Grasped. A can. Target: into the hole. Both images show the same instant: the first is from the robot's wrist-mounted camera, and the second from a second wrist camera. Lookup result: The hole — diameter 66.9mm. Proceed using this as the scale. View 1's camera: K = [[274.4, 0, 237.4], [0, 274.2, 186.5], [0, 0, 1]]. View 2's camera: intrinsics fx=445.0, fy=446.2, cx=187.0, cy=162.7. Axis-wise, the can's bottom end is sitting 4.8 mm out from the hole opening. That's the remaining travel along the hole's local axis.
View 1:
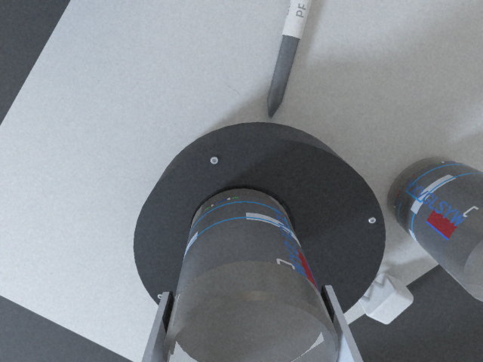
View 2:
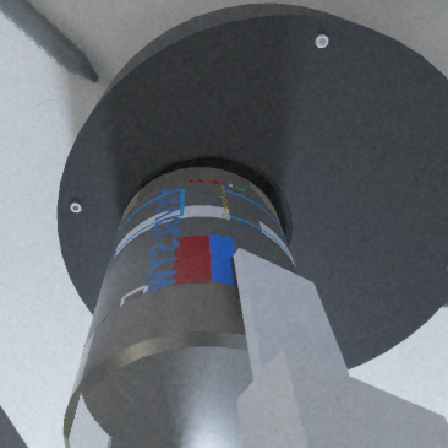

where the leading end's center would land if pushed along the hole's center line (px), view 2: [199, 232]
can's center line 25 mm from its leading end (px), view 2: [200, 277]

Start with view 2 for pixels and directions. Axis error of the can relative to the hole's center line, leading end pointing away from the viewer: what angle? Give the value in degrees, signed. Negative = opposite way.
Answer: 2

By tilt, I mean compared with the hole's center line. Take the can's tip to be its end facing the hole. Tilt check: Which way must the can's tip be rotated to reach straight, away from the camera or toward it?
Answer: The tip must be rotated 2° toward the camera.
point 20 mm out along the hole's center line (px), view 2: [209, 262]
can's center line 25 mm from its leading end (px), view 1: [242, 256]

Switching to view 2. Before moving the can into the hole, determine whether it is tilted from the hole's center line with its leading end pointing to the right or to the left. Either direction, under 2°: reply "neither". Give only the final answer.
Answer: neither
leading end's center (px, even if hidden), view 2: [199, 238]
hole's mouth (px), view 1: [242, 232]
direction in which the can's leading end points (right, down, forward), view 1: [-0.04, -0.39, 0.92]
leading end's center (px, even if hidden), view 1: [240, 232]

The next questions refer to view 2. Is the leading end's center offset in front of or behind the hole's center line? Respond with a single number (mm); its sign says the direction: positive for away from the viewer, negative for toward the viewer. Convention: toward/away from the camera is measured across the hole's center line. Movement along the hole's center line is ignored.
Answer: -1
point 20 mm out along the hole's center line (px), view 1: [243, 250]
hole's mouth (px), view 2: [206, 233]
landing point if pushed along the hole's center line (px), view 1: [240, 228]

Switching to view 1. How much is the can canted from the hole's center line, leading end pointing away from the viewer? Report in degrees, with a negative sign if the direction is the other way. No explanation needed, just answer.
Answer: 1

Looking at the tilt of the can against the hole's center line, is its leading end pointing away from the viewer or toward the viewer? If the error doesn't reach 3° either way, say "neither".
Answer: neither

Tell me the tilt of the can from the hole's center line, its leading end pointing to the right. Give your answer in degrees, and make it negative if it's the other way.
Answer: -1

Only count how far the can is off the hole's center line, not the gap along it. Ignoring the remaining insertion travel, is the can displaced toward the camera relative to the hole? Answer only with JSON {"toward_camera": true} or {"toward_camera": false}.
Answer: {"toward_camera": true}

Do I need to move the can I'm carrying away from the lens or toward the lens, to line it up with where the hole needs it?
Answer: I need to move it away from the lens.
